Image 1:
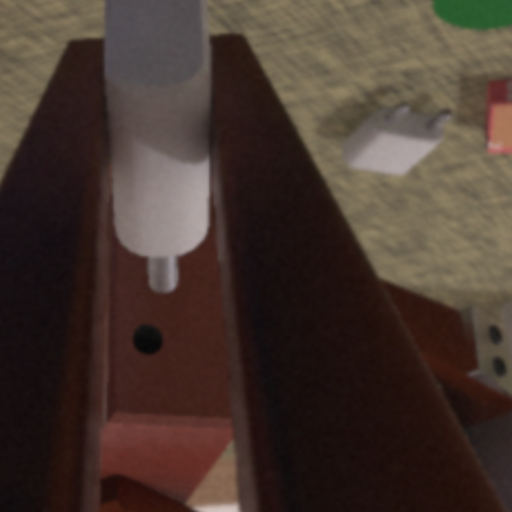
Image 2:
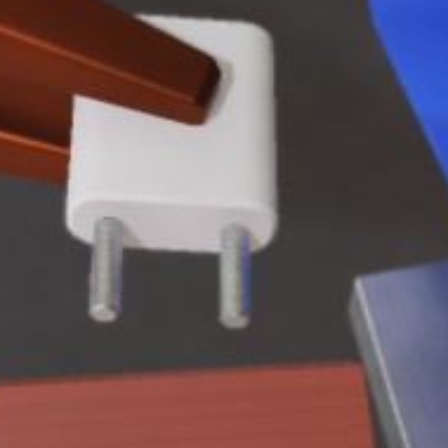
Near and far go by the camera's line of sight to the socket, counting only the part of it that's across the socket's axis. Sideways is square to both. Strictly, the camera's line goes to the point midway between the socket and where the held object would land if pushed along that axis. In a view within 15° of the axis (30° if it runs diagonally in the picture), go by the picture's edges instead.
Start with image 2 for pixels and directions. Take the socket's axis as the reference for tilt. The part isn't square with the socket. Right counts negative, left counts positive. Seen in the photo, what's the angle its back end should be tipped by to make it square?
5°
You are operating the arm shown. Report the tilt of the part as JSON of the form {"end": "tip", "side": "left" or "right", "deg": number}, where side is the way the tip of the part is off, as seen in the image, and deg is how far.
{"end": "tip", "side": "left", "deg": 5}
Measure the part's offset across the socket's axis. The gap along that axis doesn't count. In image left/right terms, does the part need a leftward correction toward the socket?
Yes
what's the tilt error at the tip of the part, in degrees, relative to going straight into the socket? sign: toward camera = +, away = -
+14°
